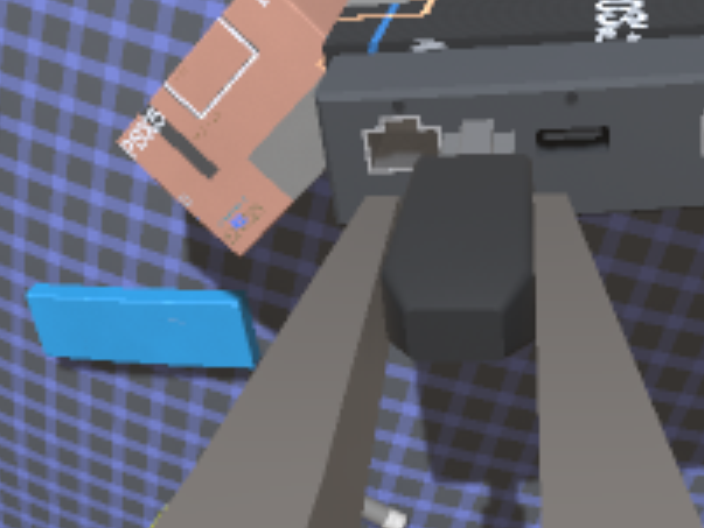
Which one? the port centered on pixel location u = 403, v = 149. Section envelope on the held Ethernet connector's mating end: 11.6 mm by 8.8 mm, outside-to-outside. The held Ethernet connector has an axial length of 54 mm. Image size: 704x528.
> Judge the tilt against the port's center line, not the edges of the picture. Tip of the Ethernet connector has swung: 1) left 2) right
2

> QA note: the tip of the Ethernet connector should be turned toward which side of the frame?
Left

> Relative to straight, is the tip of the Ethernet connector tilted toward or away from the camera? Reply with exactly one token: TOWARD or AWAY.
AWAY

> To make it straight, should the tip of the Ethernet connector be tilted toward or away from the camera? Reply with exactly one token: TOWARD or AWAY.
TOWARD

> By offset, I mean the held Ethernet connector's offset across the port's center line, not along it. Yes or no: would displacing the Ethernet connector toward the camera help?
No

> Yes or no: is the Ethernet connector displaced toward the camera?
Yes

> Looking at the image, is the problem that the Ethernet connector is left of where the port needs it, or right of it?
It's right of it.

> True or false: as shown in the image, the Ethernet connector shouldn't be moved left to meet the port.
False
